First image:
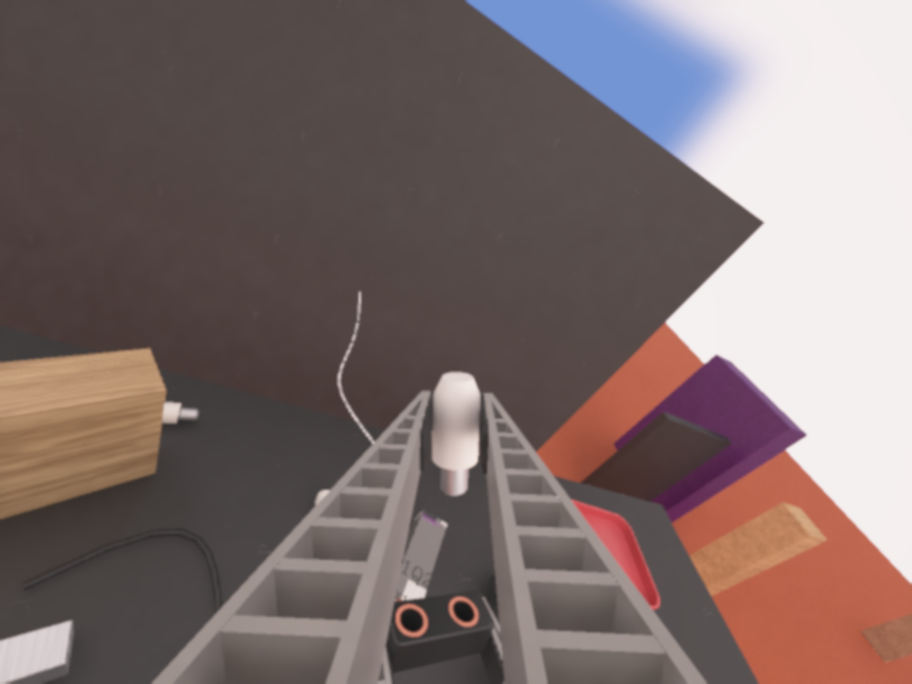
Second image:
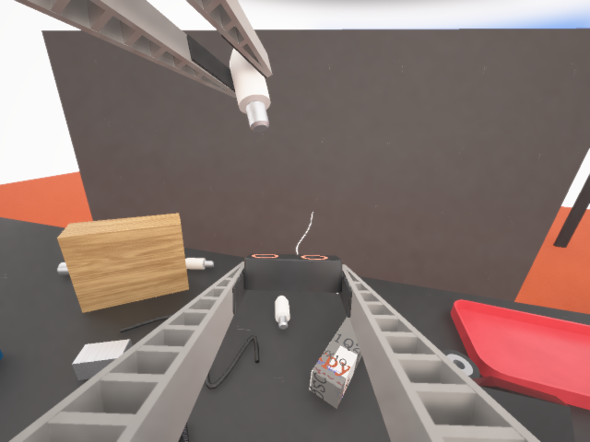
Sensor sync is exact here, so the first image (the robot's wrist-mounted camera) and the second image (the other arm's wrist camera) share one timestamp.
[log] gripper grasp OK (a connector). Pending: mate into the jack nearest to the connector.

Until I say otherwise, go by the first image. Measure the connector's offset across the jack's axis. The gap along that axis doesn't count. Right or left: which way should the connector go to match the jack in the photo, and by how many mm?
Right, 2.8 mm
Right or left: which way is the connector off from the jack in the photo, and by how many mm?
Left, 2.8 mm
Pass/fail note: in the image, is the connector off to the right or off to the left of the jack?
Off to the left
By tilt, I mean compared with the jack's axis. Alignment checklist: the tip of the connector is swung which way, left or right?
right
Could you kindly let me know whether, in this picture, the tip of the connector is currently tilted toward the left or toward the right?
The tip is tilted toward the right.
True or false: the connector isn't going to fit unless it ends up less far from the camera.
False
